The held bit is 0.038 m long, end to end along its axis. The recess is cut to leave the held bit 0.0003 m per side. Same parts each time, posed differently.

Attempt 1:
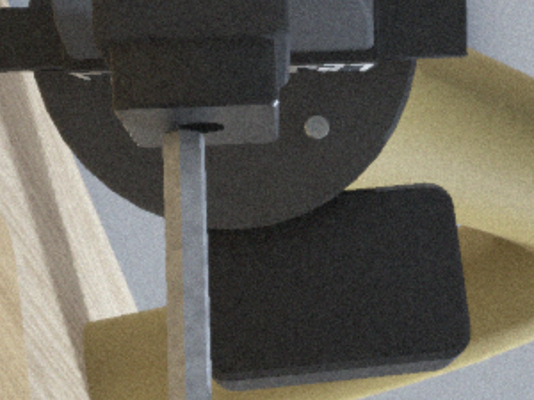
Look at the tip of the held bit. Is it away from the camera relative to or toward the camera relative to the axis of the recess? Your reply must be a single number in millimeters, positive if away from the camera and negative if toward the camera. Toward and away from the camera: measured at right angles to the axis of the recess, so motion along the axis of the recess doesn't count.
1.4
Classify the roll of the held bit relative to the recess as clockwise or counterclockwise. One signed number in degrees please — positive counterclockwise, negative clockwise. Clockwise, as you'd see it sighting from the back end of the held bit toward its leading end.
6
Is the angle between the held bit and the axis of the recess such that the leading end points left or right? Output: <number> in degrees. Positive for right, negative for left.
1
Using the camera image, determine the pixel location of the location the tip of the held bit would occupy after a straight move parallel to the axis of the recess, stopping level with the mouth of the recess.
(183, 131)

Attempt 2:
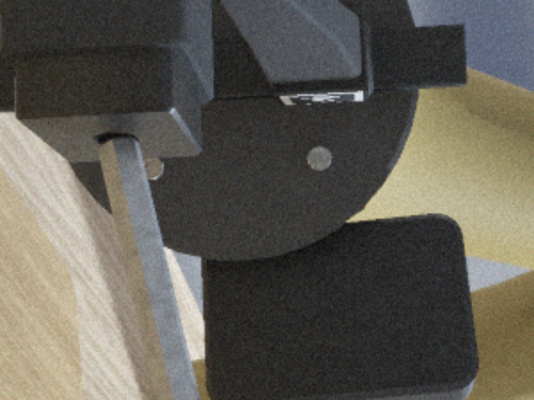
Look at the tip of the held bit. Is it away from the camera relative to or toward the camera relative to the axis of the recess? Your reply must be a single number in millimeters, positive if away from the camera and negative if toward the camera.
-1.4
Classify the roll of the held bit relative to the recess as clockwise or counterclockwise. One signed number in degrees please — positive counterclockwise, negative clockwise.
0
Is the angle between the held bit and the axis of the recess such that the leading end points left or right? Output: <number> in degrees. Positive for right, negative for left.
-12
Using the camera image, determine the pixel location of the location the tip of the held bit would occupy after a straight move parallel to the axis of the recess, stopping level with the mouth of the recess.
(117, 135)
